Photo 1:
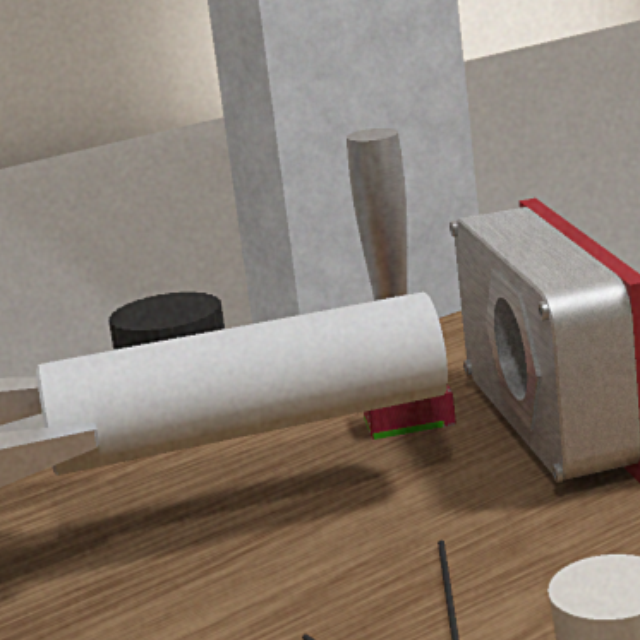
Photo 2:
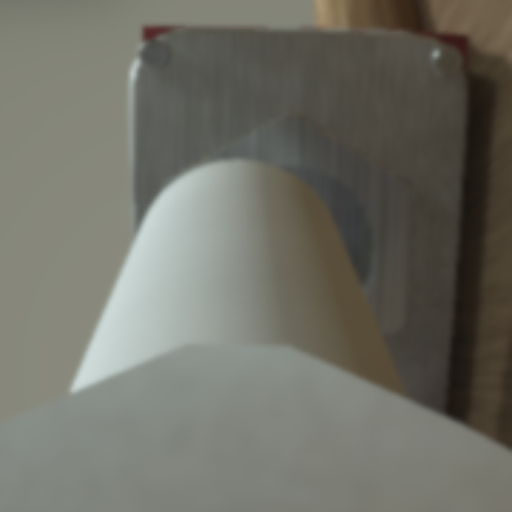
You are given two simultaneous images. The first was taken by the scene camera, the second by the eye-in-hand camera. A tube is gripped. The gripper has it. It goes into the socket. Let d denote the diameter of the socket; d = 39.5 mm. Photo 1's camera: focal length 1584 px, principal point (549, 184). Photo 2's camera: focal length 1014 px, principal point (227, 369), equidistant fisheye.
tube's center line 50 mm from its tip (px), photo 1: (297, 370)
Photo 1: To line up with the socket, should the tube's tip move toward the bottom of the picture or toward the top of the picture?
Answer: down
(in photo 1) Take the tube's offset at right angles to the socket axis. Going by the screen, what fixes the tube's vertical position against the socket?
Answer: Bring it lower
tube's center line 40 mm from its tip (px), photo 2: (238, 327)
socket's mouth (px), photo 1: (510, 348)
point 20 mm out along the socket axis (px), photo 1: (459, 358)
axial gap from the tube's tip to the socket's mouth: 31.1 mm
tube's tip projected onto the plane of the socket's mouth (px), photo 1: (512, 327)
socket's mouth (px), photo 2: (287, 255)
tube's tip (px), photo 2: (238, 261)
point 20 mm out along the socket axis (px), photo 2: (292, 279)
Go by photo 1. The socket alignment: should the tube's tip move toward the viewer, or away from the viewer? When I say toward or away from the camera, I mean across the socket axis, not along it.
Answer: away
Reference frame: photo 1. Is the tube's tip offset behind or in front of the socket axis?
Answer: in front
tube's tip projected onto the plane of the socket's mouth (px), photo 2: (239, 226)
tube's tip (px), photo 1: (432, 343)
